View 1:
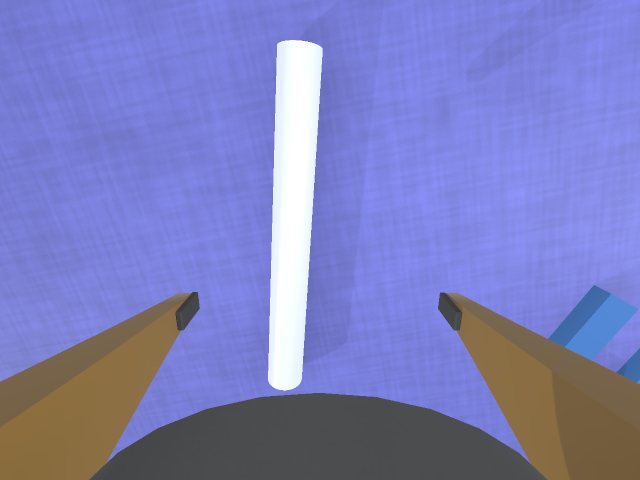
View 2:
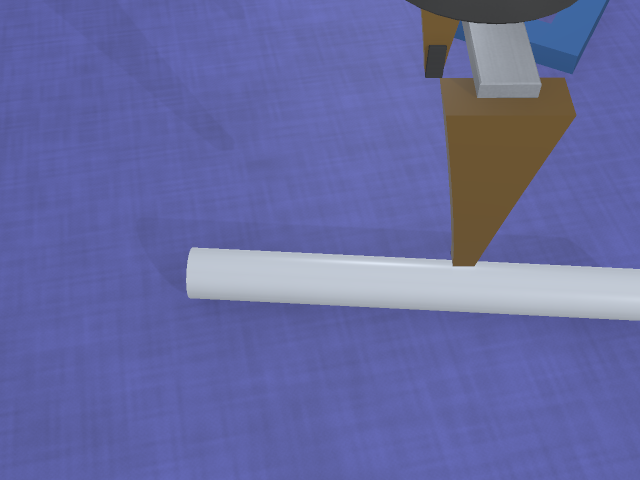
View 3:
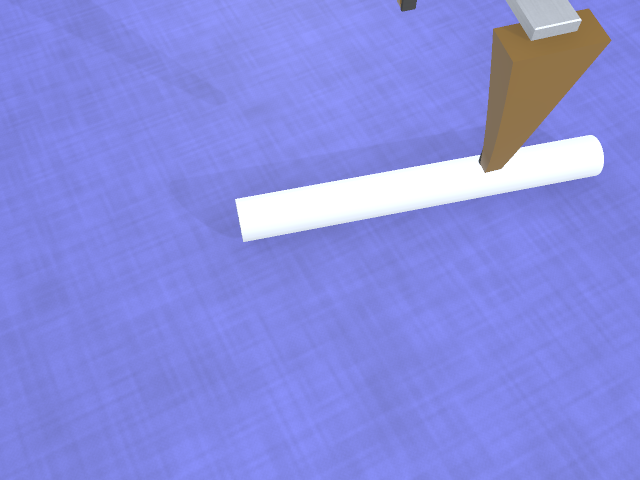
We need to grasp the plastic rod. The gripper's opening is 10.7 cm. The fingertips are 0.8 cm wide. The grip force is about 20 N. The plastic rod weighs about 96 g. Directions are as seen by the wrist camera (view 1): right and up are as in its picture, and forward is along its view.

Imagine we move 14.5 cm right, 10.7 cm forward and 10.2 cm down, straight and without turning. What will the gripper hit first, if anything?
The U-shaped piece

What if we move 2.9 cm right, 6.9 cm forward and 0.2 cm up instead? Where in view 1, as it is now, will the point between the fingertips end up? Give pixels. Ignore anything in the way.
(363, 276)

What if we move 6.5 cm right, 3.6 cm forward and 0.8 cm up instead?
(434, 273)

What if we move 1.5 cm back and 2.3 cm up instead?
(318, 250)

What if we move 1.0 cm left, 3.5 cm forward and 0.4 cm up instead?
(300, 280)

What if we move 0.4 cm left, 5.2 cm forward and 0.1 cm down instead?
(312, 286)

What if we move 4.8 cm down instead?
(319, 407)

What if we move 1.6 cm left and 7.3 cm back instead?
(242, 364)
